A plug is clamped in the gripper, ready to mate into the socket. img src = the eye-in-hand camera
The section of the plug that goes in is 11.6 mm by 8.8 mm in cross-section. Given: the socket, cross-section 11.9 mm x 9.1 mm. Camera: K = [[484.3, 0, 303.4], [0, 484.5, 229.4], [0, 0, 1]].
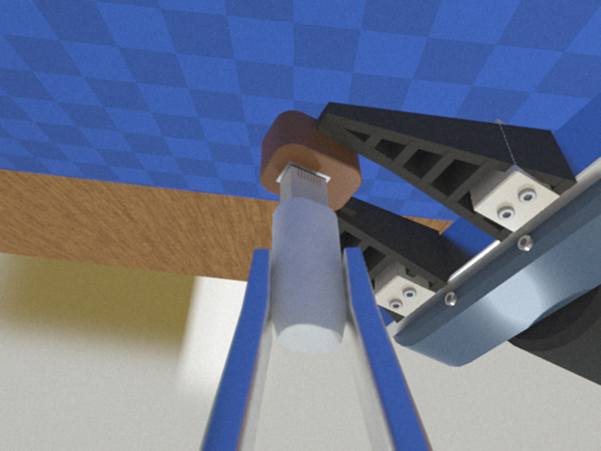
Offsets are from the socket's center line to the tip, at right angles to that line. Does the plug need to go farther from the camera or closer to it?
Farther from the camera, by 1.9 mm.
